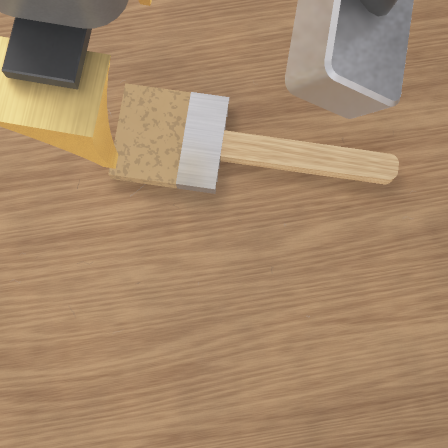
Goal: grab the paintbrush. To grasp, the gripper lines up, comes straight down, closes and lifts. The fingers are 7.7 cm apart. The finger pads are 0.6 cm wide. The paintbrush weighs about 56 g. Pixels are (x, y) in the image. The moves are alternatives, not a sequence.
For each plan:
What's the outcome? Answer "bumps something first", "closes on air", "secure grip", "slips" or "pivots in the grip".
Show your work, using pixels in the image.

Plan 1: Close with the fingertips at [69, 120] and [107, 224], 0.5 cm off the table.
Way in: clear.
Between the pads: nothing. They close 1.0 cm to the side of it.
Answer: closes on air

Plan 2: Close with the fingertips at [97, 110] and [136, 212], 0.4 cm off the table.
Way in: clear.
The fingers overlap it by 0.8 cm from their tips.
They meet a corner or a slope.
That's too steep for friction to hold.
Answer: slips

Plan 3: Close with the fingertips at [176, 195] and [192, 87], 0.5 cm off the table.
Way in: clear.
The fingers overlap it by 0.8 cm from their tips.
Width at the pads: 6.3 cm
Once gripped, the pads press on it head-on.
Weight: about 56 g
Center of mass: [218, 145], 2.3 cm horizontally from the middle of where it's gripped
The pads can hold that.
Answer: secure grip

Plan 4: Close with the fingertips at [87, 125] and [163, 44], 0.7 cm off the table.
Way in: clear.
The fingers overlap it by 0.5 cm from their tips.
They meet a corner or a slope.
That's too steep for friction to hold.
Answer: slips

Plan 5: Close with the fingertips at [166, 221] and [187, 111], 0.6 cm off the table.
Way in: a finger hits the paintbrush at [188, 108].
Answer: bumps something first
